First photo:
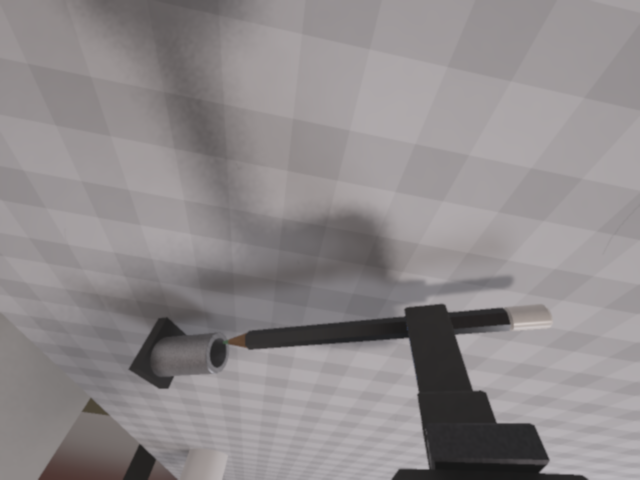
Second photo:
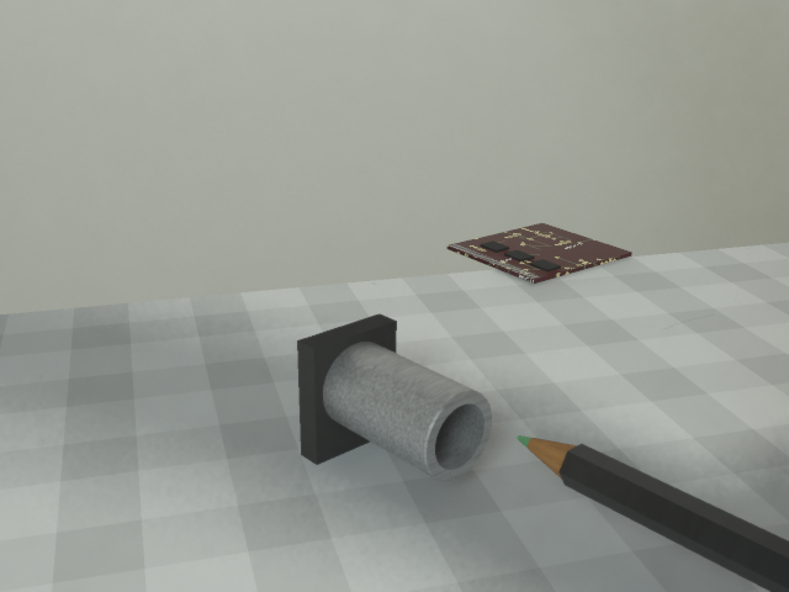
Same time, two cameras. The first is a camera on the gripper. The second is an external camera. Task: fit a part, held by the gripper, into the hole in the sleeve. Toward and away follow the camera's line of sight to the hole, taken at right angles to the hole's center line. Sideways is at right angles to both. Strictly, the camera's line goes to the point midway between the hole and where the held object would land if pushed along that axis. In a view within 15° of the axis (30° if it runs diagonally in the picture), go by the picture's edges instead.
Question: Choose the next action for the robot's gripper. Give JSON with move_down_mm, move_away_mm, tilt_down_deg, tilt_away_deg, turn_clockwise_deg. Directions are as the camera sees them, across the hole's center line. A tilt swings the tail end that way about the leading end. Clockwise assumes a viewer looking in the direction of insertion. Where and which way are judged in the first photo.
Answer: {"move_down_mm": 5.0, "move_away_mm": 8.3, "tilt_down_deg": 0, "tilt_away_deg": 0, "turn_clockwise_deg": 0}

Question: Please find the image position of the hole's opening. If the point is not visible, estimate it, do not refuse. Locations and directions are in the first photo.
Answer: (218, 352)

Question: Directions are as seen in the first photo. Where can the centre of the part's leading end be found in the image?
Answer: (223, 342)

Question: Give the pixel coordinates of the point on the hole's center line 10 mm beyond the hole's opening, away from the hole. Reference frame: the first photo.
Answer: (234, 351)

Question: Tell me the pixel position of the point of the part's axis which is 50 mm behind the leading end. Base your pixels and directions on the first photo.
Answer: (314, 334)

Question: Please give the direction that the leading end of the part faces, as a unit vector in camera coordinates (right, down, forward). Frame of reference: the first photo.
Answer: [-0.96, 0.16, 0.24]

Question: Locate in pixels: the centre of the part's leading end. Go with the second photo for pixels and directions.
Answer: (518, 437)

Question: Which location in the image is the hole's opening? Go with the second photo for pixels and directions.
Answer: (460, 436)

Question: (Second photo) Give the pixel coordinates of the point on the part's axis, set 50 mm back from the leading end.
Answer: (725, 539)

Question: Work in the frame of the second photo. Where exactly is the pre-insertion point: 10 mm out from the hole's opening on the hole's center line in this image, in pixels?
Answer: (493, 454)

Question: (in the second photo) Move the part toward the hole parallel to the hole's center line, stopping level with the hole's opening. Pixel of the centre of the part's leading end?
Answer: (490, 423)

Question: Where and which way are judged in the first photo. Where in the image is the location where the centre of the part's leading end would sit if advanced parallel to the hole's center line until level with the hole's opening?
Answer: (209, 343)
